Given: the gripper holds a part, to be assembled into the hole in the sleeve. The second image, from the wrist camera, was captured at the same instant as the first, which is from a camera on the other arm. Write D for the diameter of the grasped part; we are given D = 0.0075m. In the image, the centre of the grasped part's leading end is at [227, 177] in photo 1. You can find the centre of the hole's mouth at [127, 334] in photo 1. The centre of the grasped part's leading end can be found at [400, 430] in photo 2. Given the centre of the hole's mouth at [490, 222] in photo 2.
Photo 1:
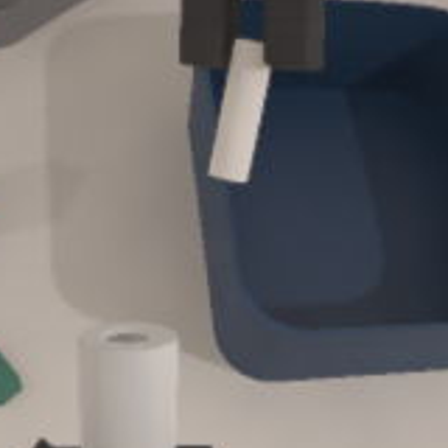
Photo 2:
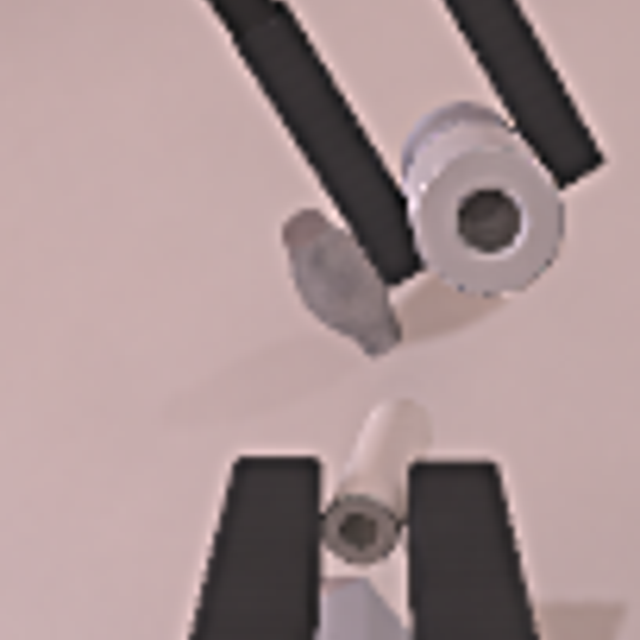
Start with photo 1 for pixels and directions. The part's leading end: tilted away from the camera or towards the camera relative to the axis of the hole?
Away
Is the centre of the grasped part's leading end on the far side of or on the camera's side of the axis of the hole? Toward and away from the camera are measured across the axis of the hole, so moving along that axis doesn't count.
Far side
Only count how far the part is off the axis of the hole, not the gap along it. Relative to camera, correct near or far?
Near
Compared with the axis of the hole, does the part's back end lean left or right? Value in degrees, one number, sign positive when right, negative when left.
10
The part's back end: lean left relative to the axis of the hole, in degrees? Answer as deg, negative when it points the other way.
-10
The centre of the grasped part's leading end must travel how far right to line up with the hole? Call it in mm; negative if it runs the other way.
-18.8
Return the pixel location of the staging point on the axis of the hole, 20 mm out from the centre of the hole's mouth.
[127, 230]
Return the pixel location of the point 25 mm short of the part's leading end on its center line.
[253, 53]
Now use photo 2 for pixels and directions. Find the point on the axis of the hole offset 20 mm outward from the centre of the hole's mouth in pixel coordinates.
[506, 258]
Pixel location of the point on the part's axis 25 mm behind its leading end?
[363, 521]
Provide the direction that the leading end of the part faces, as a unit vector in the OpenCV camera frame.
[0.13, -0.32, 0.94]
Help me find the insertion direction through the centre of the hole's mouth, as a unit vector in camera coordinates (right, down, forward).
[-0.05, -0.30, 0.95]
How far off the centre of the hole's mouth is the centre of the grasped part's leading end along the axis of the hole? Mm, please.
29.6 mm
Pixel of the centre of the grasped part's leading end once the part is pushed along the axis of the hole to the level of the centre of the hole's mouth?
[391, 353]
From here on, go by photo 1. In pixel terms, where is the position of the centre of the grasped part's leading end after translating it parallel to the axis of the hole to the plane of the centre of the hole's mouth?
[222, 323]
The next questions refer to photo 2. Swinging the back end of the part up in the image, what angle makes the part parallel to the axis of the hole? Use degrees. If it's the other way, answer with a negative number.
1
